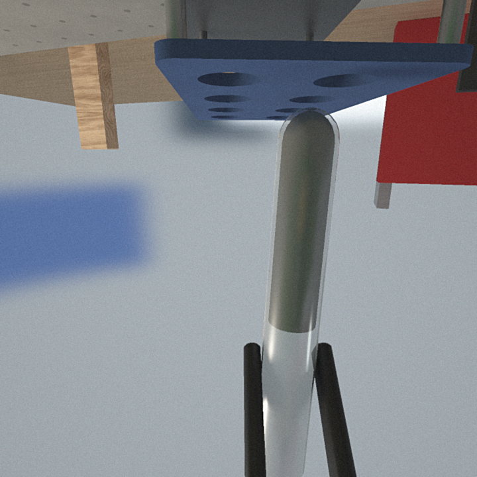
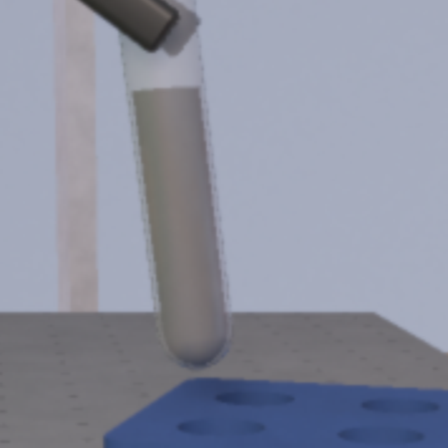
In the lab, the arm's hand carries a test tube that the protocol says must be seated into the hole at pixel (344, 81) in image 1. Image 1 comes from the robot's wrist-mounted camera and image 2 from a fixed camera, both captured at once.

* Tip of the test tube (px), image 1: [311, 108]
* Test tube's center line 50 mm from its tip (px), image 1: [295, 280]
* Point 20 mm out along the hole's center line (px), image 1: [339, 149]
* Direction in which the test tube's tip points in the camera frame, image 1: [0.06, -0.98, -0.17]
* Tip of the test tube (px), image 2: [200, 367]
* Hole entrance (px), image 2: [254, 398]
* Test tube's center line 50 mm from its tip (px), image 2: [173, 150]
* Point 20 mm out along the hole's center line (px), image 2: [255, 316]
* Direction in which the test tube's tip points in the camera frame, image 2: [0.06, 0.96, 0.26]
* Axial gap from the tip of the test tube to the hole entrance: 9.1 mm
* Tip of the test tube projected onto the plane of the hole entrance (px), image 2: [199, 406]
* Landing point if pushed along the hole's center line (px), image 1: [313, 72]

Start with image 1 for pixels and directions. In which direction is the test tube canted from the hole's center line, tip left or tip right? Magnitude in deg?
Right, 1°

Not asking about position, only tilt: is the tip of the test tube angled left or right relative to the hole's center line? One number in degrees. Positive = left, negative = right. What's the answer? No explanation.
-1

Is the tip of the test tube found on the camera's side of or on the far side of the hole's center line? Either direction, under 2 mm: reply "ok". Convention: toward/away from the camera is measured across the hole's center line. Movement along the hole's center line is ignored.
Camera's side

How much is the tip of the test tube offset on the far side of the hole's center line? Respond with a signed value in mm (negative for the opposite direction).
-13.6

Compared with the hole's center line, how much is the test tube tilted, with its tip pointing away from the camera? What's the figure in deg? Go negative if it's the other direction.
+7
